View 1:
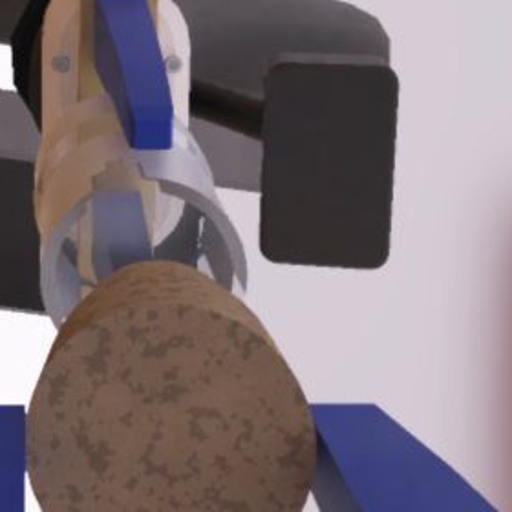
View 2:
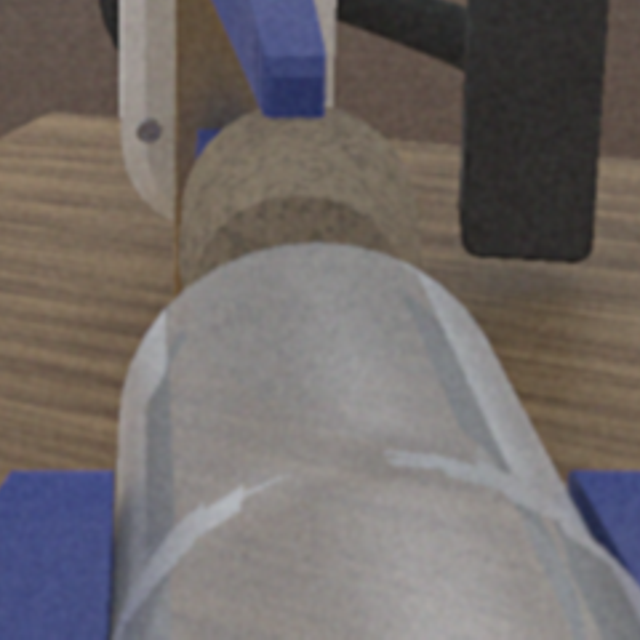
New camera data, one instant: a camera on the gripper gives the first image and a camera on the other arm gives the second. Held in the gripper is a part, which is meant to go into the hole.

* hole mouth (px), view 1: [143, 278]
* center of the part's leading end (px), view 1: [159, 344]
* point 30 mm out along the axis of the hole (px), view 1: [162, 354]
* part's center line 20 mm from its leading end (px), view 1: [163, 398]
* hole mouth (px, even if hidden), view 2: [312, 426]
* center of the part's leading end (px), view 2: [299, 300]
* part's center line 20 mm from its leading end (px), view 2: [299, 249]
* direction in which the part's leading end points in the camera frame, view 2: [-0.10, 0.12, -0.99]
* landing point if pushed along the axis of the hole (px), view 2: [333, 433]
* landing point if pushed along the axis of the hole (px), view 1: [140, 267]
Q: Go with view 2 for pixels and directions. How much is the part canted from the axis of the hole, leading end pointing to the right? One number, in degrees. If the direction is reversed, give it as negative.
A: -4
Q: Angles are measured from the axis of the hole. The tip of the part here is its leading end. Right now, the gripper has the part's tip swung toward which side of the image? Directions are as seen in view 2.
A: Left
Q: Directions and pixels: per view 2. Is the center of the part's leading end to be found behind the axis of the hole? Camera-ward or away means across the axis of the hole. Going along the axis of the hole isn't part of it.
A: yes
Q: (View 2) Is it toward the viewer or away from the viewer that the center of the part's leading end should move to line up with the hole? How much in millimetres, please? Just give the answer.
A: 1.1 mm toward
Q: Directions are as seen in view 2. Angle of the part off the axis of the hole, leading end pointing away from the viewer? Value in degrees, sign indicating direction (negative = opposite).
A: -6
